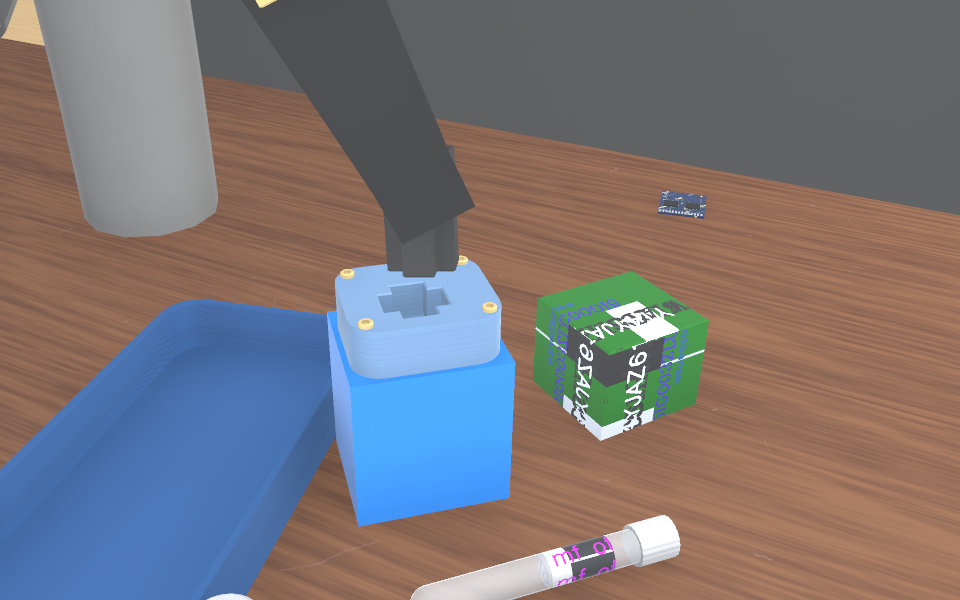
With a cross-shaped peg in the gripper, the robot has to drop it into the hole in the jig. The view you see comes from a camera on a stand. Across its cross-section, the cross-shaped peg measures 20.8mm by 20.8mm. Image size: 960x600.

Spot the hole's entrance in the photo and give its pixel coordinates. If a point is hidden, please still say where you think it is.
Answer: (413, 299)
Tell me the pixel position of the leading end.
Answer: (423, 267)
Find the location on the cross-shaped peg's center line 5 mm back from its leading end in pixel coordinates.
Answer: (422, 251)
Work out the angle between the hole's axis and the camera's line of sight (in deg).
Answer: 60°
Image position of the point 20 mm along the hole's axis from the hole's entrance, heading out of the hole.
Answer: (412, 248)
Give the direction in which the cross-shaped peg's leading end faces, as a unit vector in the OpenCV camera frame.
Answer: [0.03, 0.94, 0.35]
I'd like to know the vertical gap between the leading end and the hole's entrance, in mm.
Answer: 30.2 mm
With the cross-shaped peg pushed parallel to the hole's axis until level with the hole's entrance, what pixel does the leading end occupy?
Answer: (424, 349)
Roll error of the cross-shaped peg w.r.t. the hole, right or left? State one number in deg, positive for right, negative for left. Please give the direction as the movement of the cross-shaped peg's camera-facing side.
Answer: -21
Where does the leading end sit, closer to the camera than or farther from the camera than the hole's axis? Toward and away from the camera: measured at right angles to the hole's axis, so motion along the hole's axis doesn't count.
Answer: Closer
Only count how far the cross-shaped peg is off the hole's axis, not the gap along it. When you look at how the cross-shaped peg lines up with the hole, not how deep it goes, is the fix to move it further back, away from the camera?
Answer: Yes
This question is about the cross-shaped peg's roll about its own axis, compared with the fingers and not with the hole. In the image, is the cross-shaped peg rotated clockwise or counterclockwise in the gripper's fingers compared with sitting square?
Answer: clockwise
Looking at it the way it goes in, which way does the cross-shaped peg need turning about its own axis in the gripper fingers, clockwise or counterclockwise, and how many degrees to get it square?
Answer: 21° counterclockwise
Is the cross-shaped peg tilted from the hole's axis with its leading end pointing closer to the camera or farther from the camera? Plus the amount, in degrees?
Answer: Closer, 9°
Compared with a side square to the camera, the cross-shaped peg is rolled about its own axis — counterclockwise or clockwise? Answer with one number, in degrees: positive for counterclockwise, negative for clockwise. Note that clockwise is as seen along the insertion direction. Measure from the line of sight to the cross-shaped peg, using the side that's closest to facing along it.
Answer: -9
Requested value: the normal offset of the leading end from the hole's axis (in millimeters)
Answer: 33.5 mm
